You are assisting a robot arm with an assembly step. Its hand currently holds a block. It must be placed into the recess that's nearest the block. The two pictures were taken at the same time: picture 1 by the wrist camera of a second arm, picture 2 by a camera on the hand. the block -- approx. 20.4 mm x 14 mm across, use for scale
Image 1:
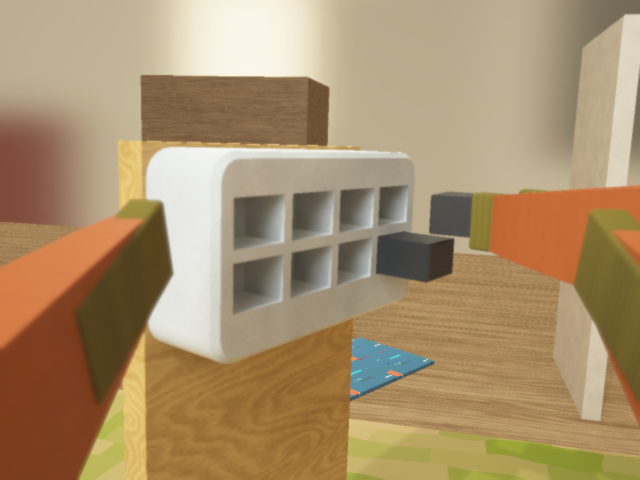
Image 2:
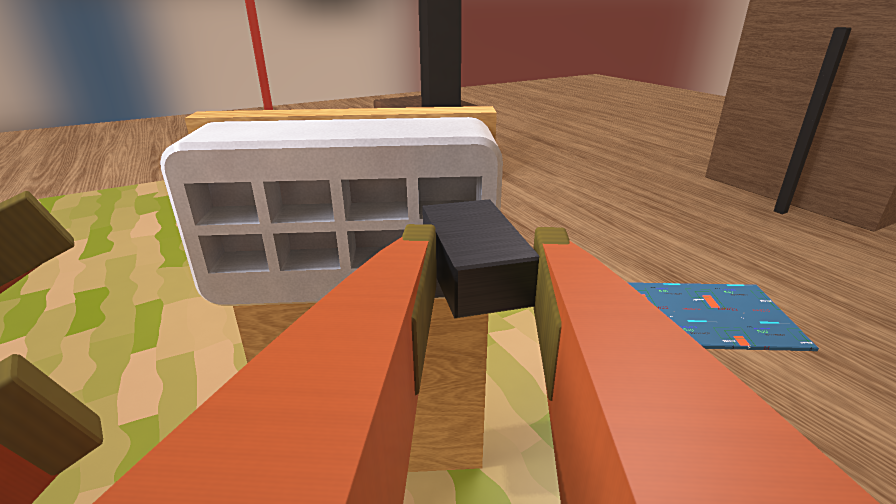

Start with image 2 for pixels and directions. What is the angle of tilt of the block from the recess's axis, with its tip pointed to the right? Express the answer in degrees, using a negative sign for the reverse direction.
-10
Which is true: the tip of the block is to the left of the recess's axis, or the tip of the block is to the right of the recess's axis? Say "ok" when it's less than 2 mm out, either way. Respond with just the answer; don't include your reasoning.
ok
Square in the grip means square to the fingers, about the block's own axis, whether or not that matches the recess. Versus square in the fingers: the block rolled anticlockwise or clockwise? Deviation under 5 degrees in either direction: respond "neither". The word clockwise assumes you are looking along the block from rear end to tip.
neither
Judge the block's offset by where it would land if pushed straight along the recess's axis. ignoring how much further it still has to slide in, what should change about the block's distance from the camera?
make it closer
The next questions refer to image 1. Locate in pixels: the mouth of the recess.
x=393, y=205
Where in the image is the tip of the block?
x=437, y=211
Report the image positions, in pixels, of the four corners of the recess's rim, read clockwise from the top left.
x=379, y=187, x=408, y=185, x=406, y=221, x=378, y=226
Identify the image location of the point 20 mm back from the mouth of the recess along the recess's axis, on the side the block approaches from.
x=440, y=209
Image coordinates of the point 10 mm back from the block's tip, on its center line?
x=464, y=213
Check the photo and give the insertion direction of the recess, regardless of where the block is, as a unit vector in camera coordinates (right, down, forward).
[-0.79, -0.12, 0.60]
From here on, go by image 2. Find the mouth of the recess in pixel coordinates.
x=450, y=198
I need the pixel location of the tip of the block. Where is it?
x=456, y=223
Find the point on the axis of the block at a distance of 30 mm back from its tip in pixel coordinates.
x=486, y=271
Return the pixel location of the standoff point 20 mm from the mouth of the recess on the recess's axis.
x=454, y=222
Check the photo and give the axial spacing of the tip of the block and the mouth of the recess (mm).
18.6 mm
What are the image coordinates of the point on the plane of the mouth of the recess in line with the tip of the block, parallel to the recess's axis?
x=452, y=200
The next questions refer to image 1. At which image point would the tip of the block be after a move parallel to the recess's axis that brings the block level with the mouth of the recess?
x=394, y=207
